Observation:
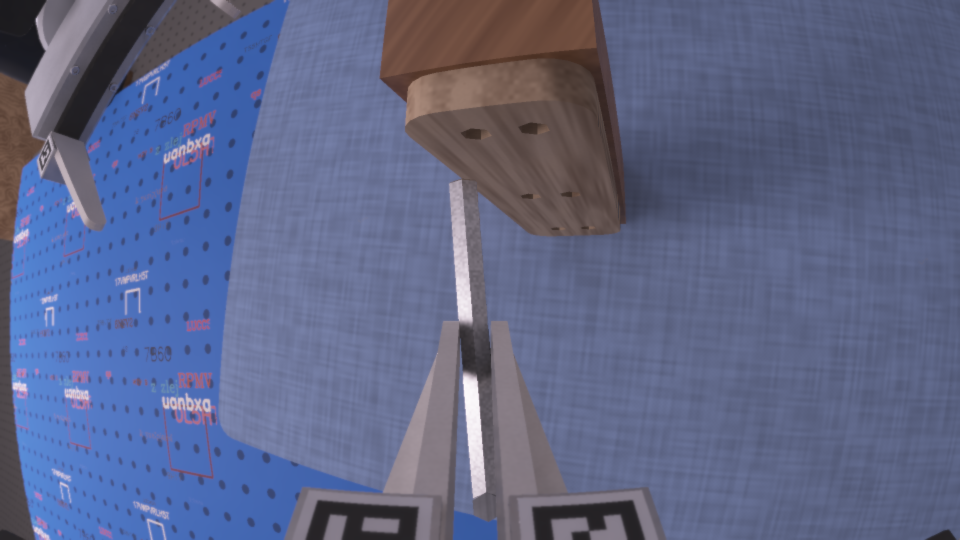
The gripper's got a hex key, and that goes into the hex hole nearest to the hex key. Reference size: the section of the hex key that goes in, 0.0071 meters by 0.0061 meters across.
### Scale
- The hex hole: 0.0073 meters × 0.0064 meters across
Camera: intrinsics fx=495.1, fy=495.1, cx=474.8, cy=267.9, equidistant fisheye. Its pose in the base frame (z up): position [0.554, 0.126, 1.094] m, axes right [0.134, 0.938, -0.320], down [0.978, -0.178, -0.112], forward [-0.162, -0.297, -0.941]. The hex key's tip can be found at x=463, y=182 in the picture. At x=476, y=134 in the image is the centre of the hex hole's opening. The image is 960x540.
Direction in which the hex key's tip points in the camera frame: [-0.08, -0.98, 0.15]
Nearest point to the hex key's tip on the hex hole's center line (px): x=475, y=179
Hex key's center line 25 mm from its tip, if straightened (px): x=460, y=292
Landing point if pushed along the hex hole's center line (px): x=464, y=138
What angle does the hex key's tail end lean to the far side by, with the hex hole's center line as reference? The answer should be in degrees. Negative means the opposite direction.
-3
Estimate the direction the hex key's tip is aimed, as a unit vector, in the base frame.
[-1.00, 0.06, -0.01]
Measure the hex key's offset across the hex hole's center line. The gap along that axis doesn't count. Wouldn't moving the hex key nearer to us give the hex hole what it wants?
Yes
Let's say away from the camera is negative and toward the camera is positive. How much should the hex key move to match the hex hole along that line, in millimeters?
+3 mm
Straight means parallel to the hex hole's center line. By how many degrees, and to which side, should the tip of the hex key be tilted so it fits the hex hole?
6° to the right
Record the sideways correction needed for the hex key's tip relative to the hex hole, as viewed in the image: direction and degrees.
Right, 6°
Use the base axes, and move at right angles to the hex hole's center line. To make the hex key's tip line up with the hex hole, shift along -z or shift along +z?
+z
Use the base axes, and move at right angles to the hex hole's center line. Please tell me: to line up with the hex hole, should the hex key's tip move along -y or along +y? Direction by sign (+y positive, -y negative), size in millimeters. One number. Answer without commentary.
3
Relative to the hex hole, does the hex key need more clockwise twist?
No.
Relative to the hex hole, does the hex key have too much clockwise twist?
Yes.
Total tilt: 6°
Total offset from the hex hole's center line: 4 mm
